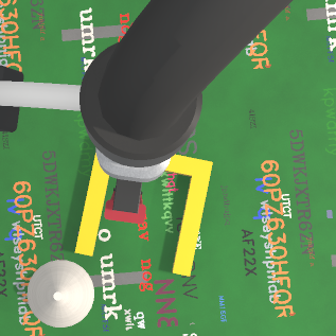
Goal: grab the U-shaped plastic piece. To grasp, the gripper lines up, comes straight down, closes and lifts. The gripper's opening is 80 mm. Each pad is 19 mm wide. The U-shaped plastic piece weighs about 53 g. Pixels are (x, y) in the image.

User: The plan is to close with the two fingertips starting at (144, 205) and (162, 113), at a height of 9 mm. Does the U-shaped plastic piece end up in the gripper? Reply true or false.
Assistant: true
